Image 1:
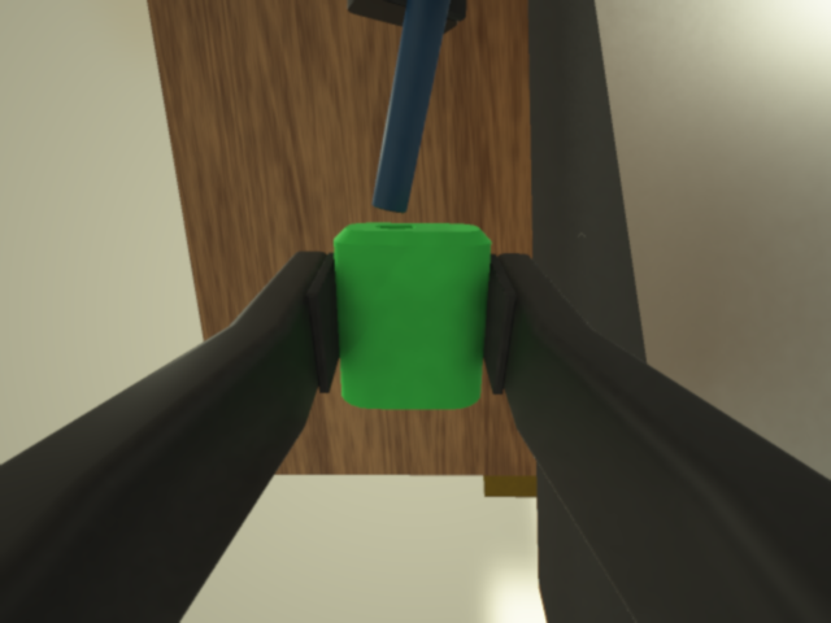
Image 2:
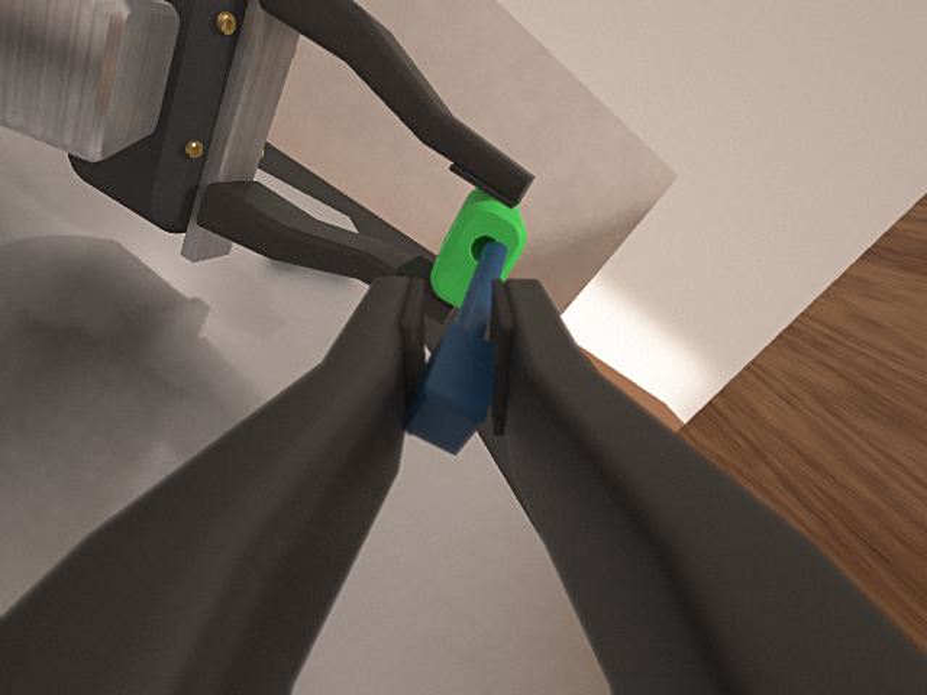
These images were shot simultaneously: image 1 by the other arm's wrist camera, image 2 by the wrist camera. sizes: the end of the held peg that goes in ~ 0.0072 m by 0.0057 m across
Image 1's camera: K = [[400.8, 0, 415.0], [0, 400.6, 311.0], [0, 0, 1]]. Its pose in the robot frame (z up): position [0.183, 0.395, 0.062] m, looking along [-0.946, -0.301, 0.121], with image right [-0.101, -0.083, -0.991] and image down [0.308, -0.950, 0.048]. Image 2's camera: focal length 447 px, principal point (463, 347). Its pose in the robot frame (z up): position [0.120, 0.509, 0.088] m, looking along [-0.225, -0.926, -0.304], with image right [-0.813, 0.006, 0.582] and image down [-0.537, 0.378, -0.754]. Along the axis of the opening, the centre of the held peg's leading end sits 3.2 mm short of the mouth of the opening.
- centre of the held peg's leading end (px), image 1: (389, 209)
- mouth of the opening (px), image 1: (395, 226)
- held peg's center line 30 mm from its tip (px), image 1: (421, 40)
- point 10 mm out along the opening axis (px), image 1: (395, 173)
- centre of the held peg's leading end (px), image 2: (495, 254)
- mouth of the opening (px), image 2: (484, 250)
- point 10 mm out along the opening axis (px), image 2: (484, 261)
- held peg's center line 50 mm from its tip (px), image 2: (458, 370)
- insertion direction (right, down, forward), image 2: [0.05, -0.45, 0.89]
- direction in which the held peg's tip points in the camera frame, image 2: [0.19, -0.57, 0.80]
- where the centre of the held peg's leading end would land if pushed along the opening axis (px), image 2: (495, 251)
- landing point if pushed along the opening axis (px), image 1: (389, 225)
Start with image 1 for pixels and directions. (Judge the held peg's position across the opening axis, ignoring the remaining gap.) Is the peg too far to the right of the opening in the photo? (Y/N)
N
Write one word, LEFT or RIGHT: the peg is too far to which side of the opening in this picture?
LEFT
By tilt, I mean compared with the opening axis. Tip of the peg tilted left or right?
Left
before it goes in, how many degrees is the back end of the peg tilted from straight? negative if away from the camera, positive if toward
+3°
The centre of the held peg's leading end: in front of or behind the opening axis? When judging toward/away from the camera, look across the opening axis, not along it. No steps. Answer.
behind
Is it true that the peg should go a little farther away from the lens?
No
